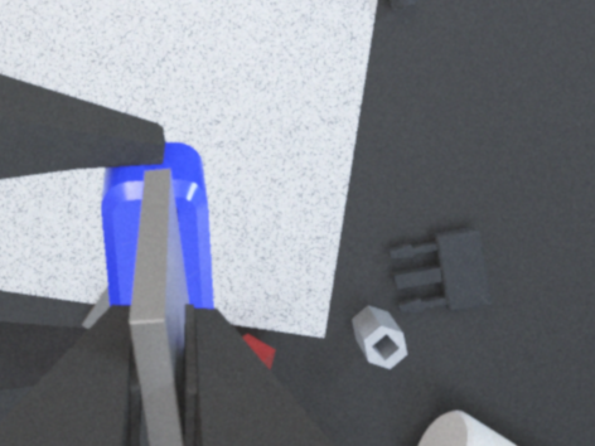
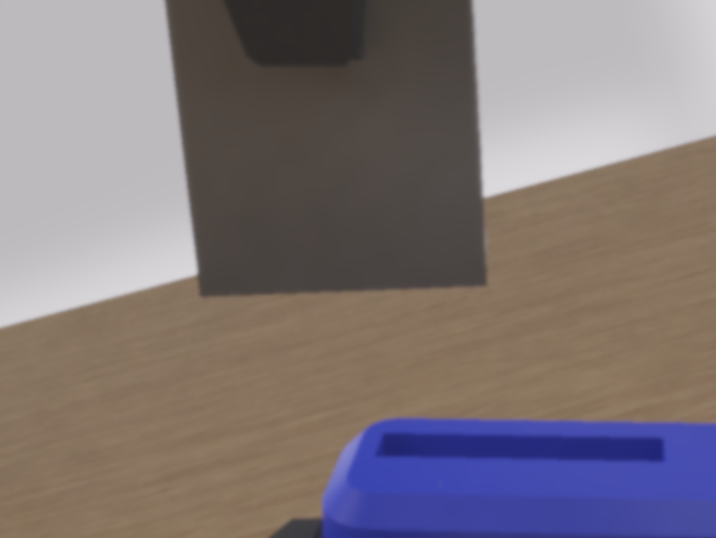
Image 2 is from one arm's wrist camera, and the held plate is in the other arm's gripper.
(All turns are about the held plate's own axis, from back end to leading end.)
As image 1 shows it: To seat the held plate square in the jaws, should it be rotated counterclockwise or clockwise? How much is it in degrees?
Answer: 8° clockwise
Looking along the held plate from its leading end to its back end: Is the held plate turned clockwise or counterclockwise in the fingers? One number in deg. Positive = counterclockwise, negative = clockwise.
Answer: -8
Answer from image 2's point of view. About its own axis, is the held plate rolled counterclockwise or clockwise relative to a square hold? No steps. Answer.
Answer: counterclockwise
